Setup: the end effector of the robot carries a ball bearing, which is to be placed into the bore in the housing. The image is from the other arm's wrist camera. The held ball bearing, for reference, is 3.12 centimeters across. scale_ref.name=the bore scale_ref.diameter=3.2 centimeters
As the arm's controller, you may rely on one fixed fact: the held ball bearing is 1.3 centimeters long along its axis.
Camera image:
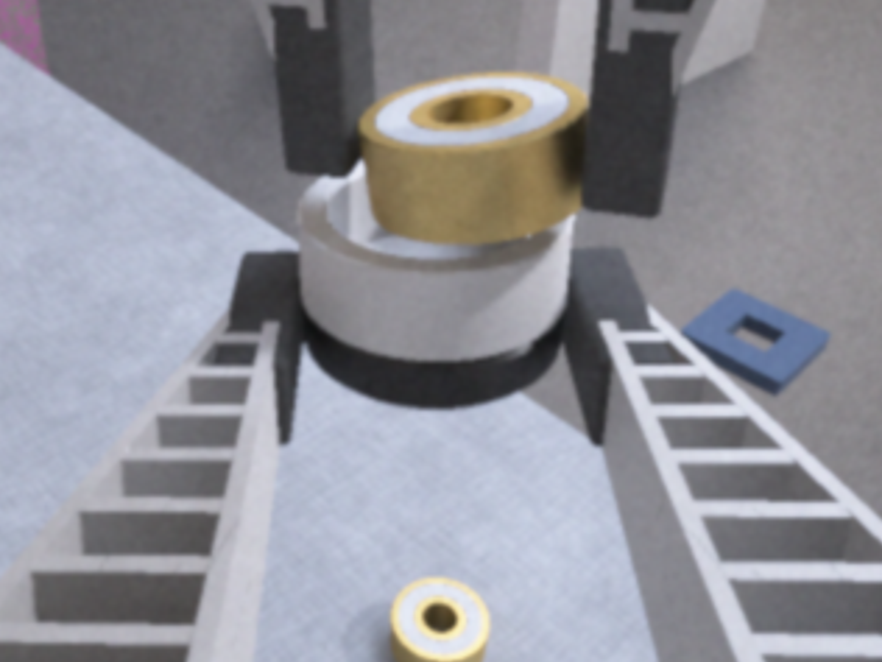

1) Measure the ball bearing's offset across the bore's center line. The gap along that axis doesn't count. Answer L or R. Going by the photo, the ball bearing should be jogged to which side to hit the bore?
L
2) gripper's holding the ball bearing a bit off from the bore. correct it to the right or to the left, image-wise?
to the left
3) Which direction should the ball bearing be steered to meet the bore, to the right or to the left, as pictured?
It should be steered to the left.
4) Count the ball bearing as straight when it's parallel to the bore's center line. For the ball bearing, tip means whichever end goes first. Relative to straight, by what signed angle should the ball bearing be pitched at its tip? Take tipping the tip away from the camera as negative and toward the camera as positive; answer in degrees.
-1.5°
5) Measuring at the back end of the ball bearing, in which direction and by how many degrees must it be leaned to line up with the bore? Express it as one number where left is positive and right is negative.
-7.3°
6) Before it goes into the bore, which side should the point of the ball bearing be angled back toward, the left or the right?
It should be angled back toward the left.
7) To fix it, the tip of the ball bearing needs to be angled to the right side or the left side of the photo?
It needs to be angled to the left side.
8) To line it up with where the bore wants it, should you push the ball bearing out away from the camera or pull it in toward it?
Push out
